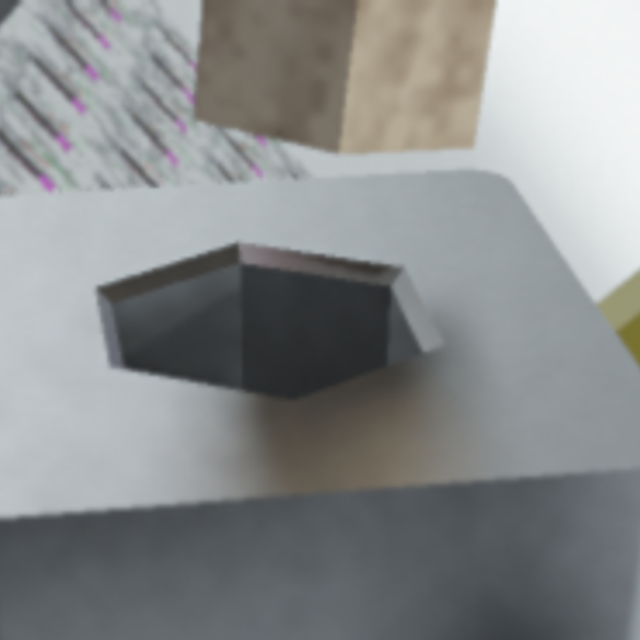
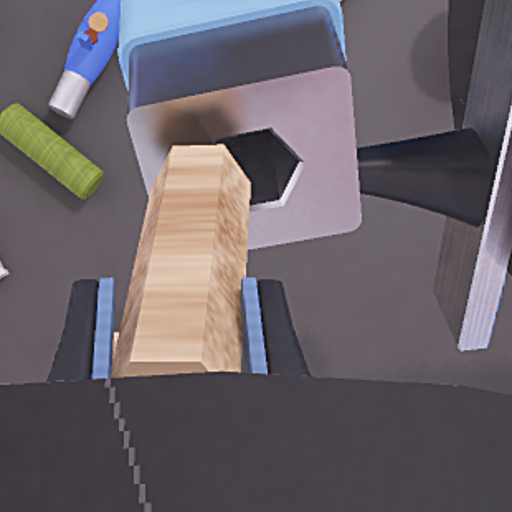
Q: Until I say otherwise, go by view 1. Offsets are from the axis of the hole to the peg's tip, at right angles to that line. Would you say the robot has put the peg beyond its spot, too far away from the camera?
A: Yes
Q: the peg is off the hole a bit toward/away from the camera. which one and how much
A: away, 7 mm
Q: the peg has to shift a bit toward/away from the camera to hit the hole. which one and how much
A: toward, 7 mm
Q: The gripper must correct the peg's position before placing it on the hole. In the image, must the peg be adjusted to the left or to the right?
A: To the left
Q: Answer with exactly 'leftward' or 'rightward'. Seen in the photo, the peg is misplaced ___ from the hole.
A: rightward
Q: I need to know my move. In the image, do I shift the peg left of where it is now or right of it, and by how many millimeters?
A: Left of it, 3 mm
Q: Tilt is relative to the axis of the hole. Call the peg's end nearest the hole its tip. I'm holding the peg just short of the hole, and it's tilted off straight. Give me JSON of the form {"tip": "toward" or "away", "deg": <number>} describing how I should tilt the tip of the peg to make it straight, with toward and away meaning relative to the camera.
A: {"tip": "away", "deg": 6}
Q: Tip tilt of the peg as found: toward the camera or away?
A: As found, the tip is tilted 6° toward the camera.
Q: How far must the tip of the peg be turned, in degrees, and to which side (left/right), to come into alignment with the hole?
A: 6 degrees, right
